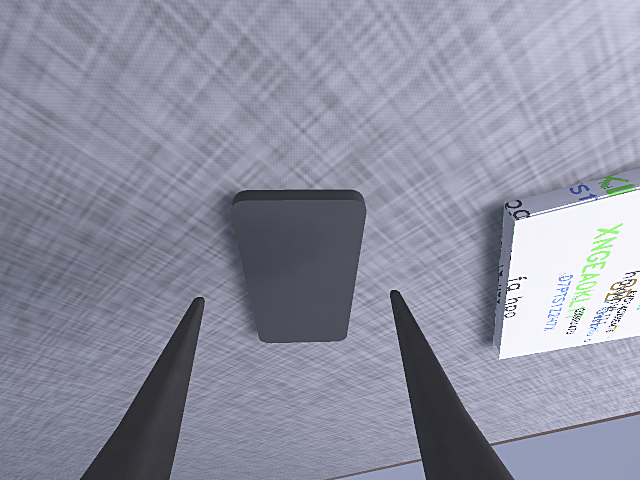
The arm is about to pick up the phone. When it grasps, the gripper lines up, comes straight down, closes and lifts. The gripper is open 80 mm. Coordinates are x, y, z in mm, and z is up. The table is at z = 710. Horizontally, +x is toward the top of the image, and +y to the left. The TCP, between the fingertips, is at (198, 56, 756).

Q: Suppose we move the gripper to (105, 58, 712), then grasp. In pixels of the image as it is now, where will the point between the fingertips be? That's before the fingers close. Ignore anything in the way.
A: (302, 321)

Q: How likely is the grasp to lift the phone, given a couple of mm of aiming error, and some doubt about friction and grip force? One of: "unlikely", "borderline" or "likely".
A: likely

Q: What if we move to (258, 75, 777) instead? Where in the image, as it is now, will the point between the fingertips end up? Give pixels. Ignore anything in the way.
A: (212, 230)

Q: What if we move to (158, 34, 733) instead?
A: (340, 302)
